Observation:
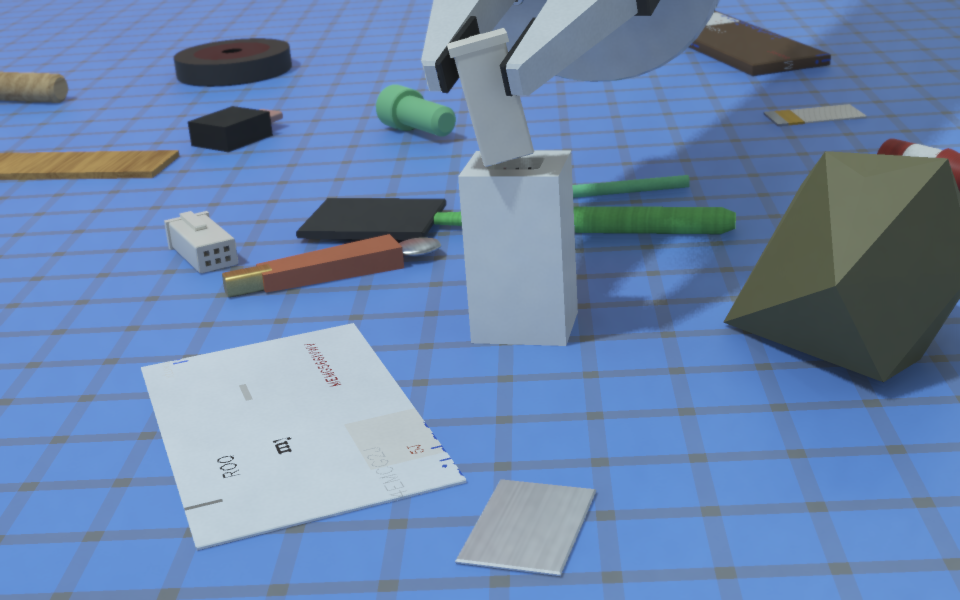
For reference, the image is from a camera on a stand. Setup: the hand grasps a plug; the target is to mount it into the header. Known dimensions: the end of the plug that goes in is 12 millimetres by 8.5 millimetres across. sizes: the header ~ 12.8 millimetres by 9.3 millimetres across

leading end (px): (508,156)
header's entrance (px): (515,163)
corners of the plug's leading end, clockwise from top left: (482,159), (531,145), (535,153), (484,167)
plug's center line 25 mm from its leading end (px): (480,51)
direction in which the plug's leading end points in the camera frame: [0.26, 0.91, 0.33]
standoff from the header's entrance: 4.0 mm
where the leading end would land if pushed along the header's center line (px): (509,172)
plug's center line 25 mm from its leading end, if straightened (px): (501,49)
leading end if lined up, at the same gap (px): (514,147)
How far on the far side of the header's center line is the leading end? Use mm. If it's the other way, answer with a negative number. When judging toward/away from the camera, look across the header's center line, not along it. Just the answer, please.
-7.2
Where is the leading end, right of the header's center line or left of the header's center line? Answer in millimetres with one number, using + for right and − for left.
-1.7
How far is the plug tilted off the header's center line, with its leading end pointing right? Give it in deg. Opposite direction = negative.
11.3
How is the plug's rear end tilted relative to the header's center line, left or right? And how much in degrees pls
left, 11.3°
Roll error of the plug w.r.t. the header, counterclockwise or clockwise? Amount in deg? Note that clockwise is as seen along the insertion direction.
counterclockwise, 16.0°
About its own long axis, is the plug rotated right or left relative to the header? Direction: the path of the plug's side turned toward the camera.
right
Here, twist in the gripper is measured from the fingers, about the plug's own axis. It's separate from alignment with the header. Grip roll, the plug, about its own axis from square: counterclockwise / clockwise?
counterclockwise
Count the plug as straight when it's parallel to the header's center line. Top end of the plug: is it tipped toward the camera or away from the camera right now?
away
